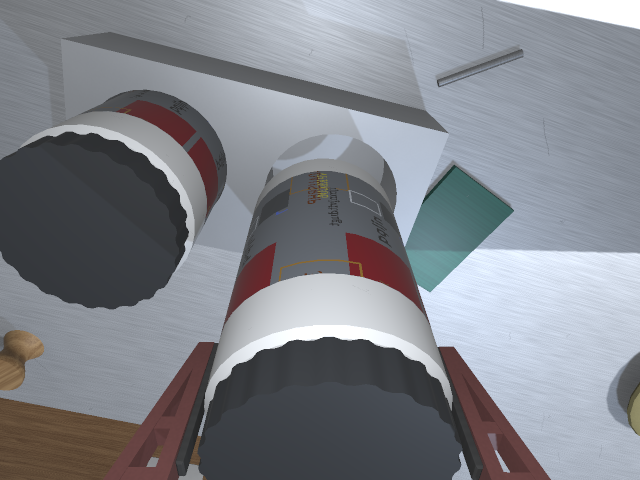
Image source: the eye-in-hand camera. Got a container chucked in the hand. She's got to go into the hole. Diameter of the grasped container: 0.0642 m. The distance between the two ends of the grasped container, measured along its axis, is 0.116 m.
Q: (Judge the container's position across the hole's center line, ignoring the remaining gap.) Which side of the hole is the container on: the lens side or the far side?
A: the far side

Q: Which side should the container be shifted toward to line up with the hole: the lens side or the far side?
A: the lens side

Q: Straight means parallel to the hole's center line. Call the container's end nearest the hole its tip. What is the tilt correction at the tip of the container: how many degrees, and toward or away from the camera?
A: 3° away from the camera

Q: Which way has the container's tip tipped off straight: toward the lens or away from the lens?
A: Toward the lens, by 3°.

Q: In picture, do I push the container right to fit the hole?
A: Yes

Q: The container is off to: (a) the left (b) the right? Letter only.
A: a

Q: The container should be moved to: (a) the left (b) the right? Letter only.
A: b
